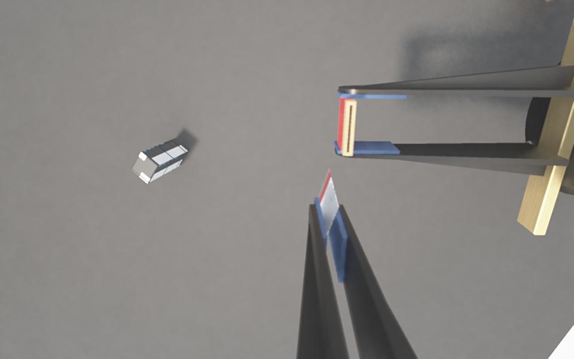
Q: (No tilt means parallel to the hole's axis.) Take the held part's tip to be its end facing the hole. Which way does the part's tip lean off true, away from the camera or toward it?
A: Toward
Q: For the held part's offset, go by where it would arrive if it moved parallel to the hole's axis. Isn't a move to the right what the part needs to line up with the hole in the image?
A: Yes
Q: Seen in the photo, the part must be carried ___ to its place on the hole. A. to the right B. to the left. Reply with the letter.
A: A
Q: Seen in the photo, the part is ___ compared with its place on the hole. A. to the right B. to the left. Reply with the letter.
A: B
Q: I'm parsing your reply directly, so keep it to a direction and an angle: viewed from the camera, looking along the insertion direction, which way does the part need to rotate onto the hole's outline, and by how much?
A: counterclockwise 17°
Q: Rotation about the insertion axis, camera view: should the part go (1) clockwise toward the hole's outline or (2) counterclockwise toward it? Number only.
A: 2
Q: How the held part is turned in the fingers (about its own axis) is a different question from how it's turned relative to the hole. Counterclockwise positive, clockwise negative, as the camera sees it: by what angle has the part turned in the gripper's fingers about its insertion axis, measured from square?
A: -17°
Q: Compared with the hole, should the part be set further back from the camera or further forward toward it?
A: Further forward
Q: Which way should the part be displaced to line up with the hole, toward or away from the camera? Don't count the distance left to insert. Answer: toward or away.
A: toward
